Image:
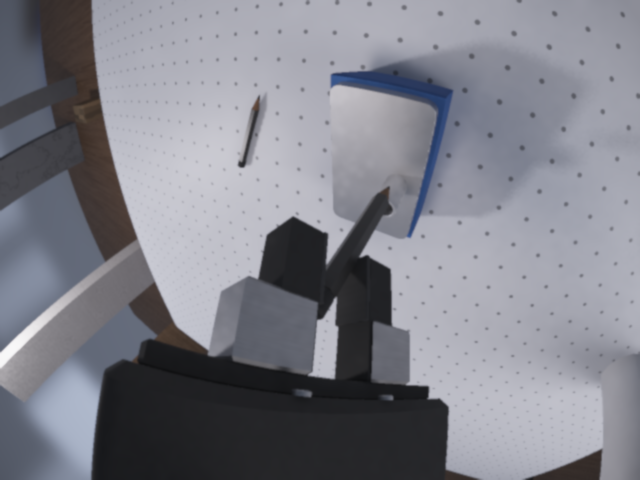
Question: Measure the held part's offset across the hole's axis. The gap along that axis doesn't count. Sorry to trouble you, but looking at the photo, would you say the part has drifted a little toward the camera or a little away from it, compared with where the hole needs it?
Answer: toward
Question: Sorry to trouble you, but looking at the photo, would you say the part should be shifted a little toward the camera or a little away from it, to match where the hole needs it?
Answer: away
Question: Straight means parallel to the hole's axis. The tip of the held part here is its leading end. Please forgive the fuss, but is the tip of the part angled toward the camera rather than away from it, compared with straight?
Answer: No
